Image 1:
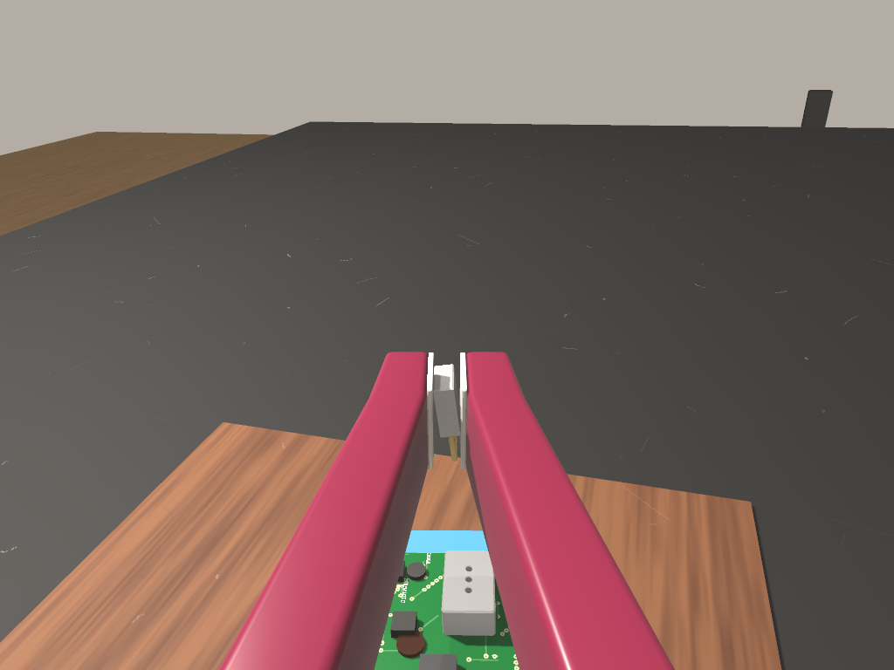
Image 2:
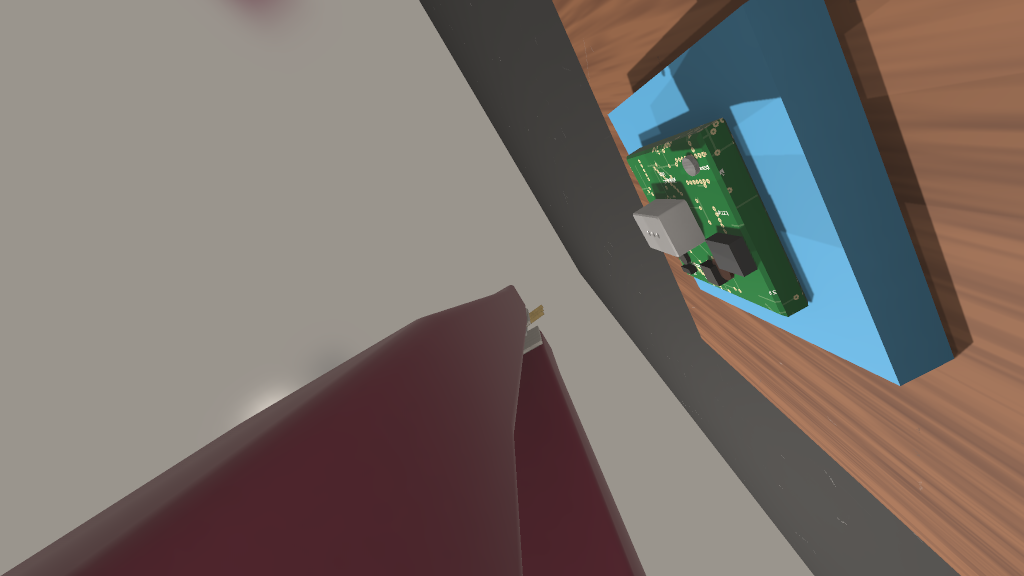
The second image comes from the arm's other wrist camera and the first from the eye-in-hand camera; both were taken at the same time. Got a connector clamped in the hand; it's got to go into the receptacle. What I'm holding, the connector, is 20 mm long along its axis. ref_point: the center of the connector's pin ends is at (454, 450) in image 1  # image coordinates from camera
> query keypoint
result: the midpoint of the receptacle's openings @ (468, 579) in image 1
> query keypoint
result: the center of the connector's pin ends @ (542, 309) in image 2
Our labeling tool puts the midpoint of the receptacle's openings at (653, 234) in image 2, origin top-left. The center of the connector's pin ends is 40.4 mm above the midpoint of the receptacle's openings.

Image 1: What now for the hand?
Tilt the connector's rear end 5° right and 3° towards the camera, pivoting on its tip. Turn it 3° clockwise, as seen from its rear end. Shift the connector 2 mm right and 2 mm towards the camera. Then guide it straight in.
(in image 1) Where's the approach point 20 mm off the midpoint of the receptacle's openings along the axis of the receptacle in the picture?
(467, 521)
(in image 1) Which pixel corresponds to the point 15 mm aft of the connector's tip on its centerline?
(446, 395)
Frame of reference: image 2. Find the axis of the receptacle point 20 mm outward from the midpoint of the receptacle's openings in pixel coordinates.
(595, 269)
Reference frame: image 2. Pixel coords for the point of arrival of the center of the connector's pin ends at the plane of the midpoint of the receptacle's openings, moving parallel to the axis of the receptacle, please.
(654, 240)
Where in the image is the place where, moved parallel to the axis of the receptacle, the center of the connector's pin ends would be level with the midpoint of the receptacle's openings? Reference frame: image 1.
(459, 574)
